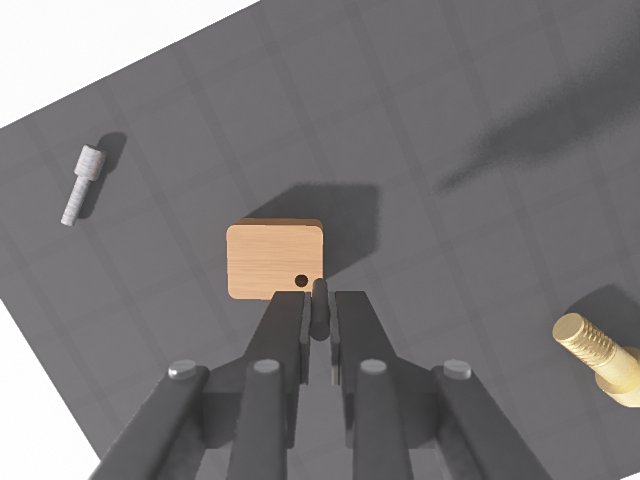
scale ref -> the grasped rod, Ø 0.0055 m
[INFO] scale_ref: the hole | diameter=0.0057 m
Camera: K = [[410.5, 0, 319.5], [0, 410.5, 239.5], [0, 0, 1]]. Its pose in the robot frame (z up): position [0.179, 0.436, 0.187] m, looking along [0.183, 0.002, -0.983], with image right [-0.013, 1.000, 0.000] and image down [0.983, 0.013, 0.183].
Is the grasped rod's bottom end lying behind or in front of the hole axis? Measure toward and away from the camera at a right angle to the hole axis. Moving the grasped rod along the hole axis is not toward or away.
In front
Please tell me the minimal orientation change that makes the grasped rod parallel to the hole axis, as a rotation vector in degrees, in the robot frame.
[0, 0, 0]
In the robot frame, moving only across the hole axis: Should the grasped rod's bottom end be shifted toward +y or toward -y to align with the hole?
-y
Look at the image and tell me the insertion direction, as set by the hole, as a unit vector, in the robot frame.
[0.00, 0.00, -1.00]
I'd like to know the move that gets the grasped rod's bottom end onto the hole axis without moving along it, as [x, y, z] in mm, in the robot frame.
[5.1, -7.7, 0.0]
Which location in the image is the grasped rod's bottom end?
(320,285)
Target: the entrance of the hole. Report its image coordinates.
(301,280)
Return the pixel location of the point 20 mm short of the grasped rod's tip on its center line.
(320,303)
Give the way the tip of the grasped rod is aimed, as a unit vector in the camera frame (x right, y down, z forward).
[0.00, -0.18, 0.98]
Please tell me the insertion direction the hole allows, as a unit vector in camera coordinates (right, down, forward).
[0.00, -0.18, 0.98]
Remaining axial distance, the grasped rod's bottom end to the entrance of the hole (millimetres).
22.9 mm
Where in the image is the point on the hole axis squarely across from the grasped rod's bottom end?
(298,298)
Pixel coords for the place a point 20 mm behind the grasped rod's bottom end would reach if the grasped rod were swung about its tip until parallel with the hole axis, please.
(320,303)
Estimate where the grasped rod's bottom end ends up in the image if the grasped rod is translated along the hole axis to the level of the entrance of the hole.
(320,269)
